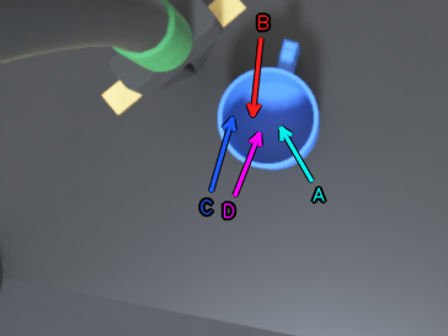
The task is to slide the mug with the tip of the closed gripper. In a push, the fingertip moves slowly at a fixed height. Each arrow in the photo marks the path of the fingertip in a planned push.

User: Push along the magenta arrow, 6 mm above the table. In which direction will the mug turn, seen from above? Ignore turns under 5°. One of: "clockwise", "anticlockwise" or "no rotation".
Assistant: clockwise
